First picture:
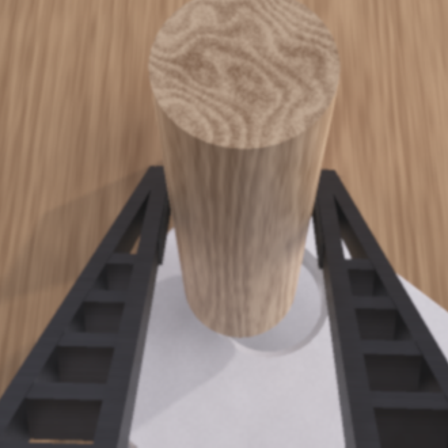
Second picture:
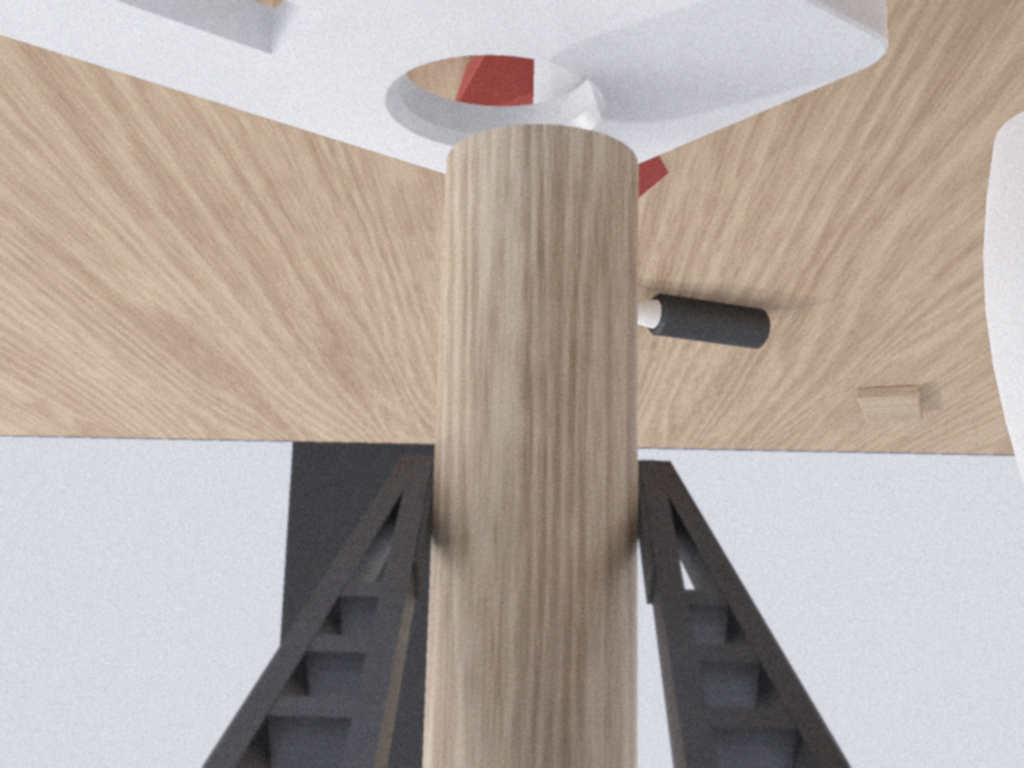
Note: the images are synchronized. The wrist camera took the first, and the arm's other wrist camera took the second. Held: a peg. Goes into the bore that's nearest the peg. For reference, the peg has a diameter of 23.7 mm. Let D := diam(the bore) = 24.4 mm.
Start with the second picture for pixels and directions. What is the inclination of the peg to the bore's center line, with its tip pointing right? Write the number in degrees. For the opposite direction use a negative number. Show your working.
Tip at [542, 165]
50 mm back along its center line: [533, 573]
If it were straight, that would be at [533, 573]
The difference has a component of 0.0 px left
At about 8.73 px/mm, that's 0.0 / 8.73 = 0.0 mm
Its back end leans asin(0.0 / 50) = 0° that way
Answer: 0
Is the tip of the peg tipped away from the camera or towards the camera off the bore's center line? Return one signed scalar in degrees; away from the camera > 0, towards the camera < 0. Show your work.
If it were straight, the peg would be seen about 67° from end-on
It's seen about 67° from end-on
Its back end leans 67 - 67 = 0°
Answer: 0
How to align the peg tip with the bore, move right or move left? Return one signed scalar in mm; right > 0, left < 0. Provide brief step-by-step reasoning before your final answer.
Tip at [542, 165], bore at [495, 107]
Gap along the axis ≈ 7.6 mm
Pushed straight in, it lands at [543, 108]
Its miss has a component of 47.9 px right
Scale that way ≈ 8.01 px/mm
Offset = 47.9 / 8.01 = 6.0 mm
Answer: -6.0
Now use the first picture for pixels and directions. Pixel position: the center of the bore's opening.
[267, 293]
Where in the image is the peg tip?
[240, 281]
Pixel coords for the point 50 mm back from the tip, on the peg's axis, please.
[241, 182]
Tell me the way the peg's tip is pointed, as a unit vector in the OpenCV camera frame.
[0.01, 0.48, 0.87]
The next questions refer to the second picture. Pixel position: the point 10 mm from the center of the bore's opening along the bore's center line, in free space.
[493, 182]
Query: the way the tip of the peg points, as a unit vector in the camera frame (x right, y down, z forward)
[0.02, -0.97, 0.23]
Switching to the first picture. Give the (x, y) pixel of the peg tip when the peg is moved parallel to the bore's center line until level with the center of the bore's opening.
[239, 292]
